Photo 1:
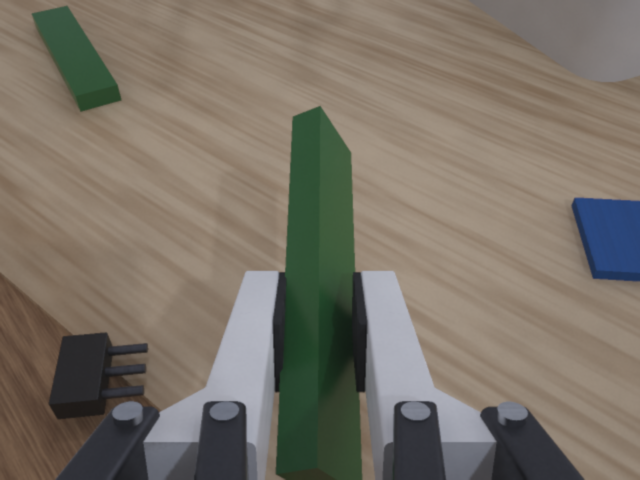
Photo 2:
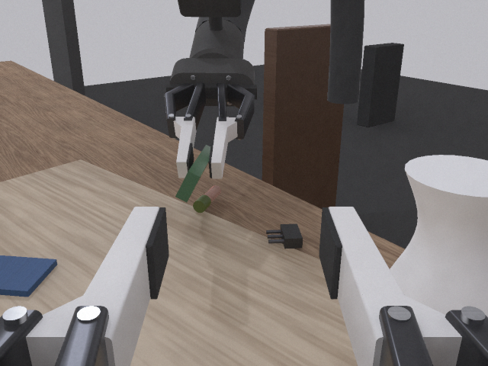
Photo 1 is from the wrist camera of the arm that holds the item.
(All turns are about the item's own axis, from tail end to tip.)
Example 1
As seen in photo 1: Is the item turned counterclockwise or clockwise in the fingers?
Counterclockwise
